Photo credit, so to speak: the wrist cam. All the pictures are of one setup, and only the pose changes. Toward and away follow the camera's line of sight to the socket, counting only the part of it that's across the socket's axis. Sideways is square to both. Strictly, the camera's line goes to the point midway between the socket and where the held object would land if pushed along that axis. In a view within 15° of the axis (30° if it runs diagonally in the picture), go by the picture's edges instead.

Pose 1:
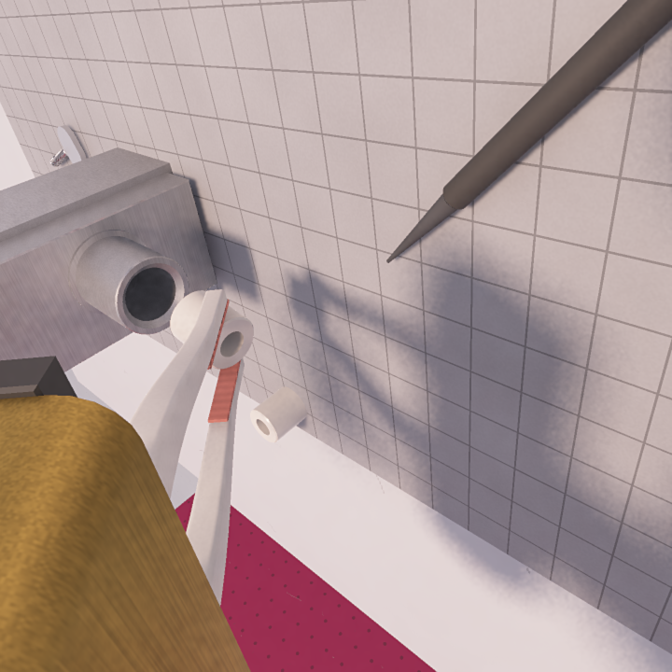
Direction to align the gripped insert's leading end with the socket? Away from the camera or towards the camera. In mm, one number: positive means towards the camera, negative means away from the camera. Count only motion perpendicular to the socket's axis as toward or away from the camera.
2.6
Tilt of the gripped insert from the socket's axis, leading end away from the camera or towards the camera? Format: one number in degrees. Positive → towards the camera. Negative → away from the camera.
6
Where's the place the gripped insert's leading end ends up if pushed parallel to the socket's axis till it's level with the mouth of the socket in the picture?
(161, 297)
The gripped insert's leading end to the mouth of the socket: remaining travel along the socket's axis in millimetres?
18.8 mm

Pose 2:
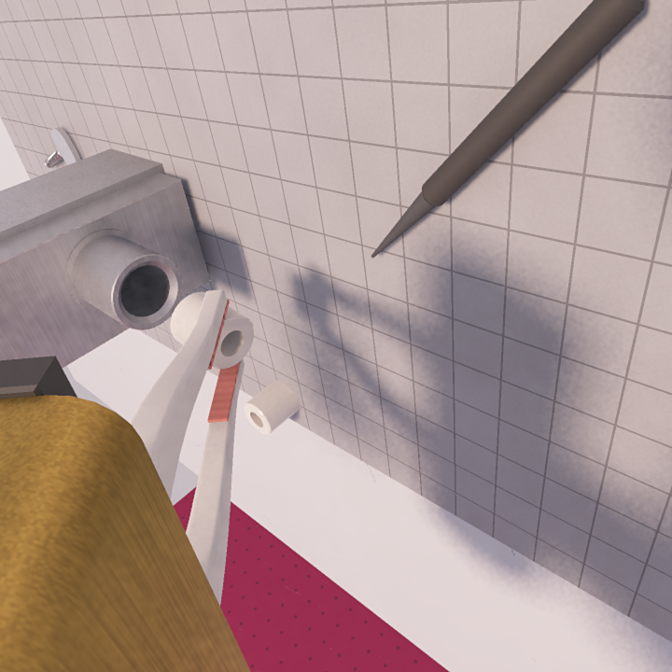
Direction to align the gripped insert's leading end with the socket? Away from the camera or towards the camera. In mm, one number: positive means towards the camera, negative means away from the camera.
-0.1
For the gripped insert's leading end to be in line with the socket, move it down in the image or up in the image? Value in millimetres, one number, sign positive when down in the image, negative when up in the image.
-0.1
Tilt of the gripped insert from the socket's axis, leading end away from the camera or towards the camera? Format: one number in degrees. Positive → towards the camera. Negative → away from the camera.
3
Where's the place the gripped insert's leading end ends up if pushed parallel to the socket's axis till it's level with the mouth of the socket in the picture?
(149, 293)
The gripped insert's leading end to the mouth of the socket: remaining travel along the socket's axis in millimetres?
26.2 mm

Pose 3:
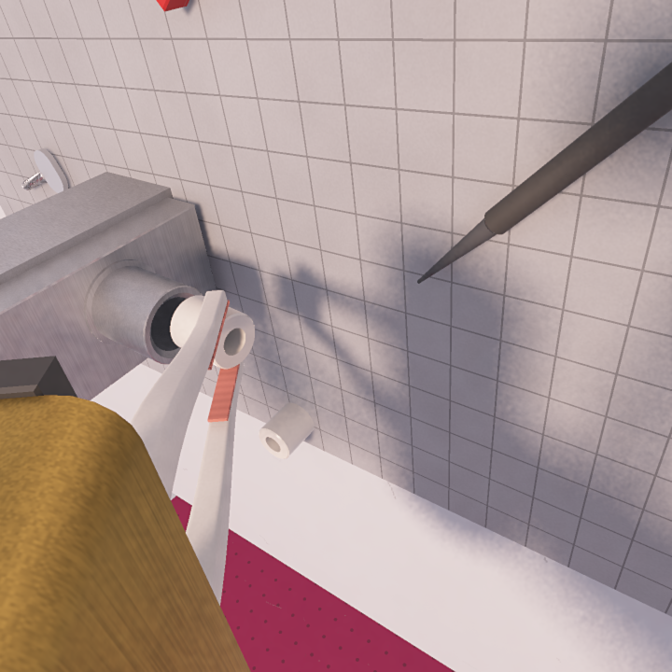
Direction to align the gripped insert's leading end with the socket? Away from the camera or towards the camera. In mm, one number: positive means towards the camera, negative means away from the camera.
-4.1
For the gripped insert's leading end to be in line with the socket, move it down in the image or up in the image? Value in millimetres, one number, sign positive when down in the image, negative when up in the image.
3.0
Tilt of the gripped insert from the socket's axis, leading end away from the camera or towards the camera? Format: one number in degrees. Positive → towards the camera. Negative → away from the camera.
-2
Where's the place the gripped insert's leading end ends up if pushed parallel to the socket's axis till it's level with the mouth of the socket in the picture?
(173, 313)
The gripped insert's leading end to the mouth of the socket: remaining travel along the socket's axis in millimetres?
9.3 mm

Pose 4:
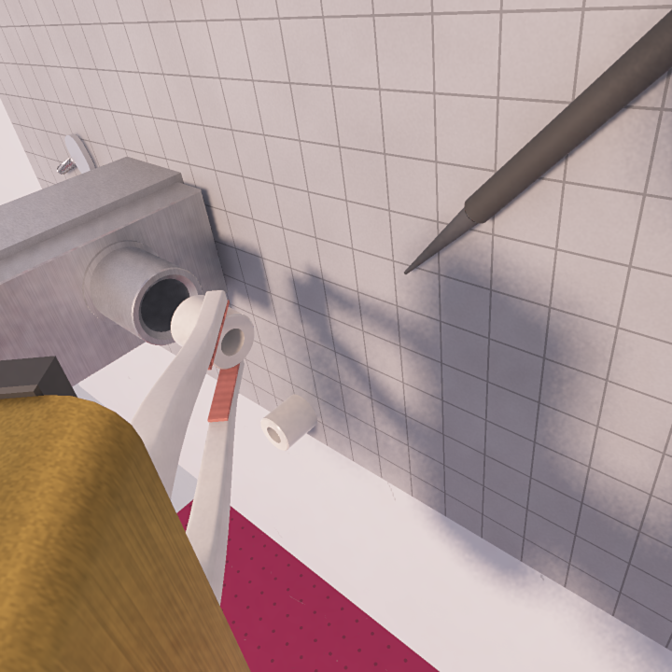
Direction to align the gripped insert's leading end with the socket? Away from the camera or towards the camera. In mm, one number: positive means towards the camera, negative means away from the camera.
0.0
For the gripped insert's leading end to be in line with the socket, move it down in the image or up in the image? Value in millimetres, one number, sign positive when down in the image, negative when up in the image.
0.0
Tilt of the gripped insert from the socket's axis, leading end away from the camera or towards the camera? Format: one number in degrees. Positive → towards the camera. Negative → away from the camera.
0
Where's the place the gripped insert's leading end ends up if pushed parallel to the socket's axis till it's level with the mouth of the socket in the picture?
(169, 307)
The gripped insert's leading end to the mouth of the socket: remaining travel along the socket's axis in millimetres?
14.1 mm

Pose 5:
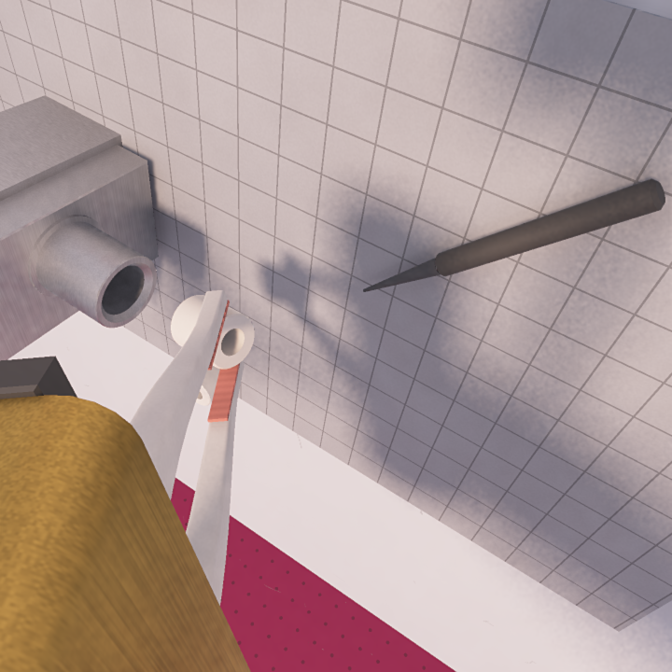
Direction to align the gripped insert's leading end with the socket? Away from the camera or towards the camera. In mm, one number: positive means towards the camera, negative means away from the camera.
-4.6
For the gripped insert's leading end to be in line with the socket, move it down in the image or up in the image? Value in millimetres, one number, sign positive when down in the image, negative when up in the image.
3.5
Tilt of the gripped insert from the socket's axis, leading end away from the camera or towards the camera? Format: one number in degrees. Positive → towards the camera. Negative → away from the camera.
-20
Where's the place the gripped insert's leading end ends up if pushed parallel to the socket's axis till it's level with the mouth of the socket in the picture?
(126, 279)
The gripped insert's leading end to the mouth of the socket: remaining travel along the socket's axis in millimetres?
29.2 mm

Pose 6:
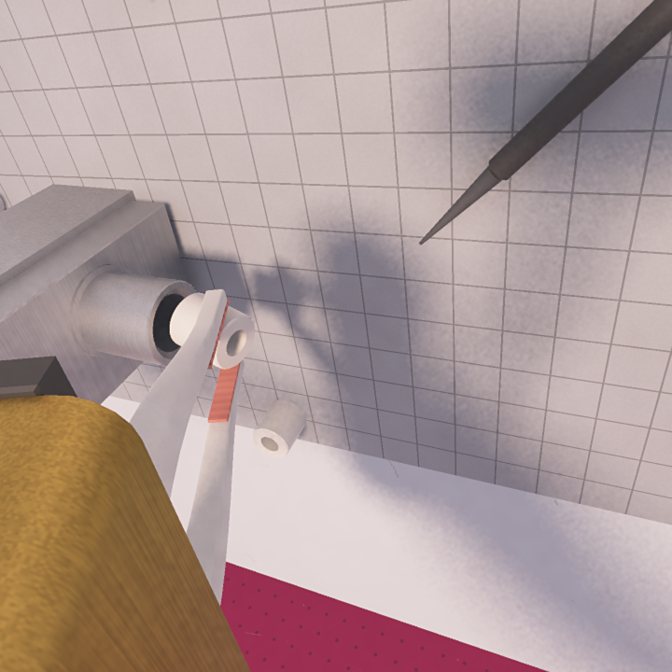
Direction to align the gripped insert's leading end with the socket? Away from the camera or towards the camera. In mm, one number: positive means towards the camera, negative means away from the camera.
1.0
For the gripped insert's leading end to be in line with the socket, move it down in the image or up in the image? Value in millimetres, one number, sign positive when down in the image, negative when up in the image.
2.2
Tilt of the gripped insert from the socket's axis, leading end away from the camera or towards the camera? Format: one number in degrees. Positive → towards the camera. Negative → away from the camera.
-4
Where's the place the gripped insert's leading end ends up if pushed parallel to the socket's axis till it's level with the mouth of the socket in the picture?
(180, 317)
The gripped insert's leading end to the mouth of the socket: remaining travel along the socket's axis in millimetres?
4.2 mm

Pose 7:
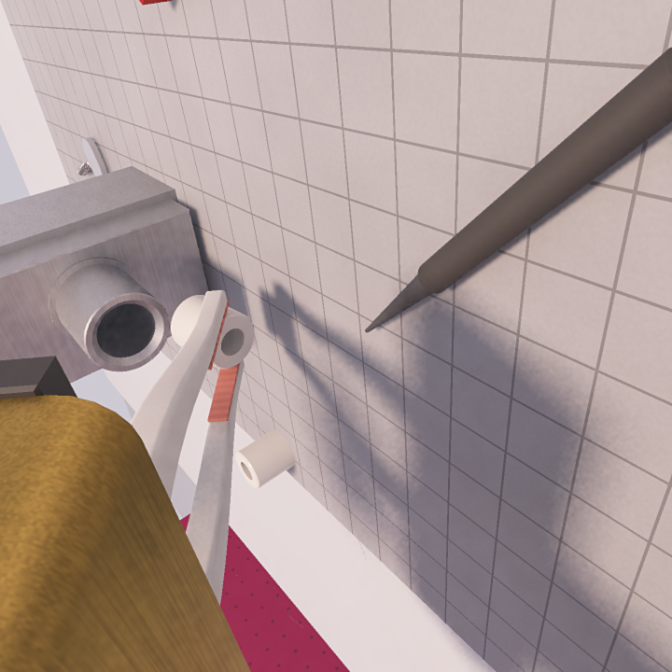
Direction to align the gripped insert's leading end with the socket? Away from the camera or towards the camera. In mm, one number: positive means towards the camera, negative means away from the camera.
7.0
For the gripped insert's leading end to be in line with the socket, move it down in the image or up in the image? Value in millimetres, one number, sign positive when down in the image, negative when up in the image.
16.6
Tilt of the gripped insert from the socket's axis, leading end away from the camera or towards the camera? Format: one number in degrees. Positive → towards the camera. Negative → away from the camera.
3
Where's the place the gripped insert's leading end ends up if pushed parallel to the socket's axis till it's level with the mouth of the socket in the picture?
(180, 309)
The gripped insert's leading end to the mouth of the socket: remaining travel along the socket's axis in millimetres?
9.9 mm

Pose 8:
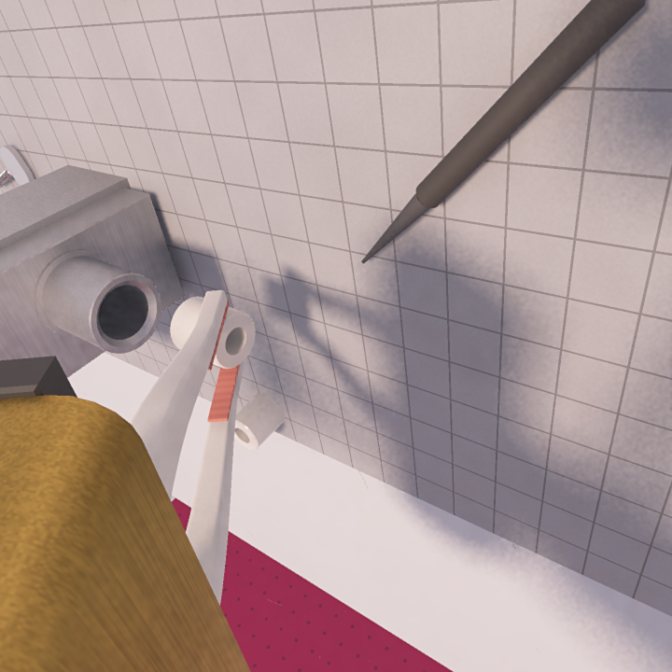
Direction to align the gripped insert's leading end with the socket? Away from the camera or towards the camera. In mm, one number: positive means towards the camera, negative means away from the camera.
5.5
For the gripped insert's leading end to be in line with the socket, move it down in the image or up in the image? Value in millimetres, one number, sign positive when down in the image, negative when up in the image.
5.1
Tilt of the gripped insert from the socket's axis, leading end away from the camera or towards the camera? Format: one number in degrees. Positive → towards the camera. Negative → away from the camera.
0
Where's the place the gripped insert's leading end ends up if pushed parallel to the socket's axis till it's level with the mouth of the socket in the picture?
(146, 305)
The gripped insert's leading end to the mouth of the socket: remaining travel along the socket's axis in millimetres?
22.9 mm
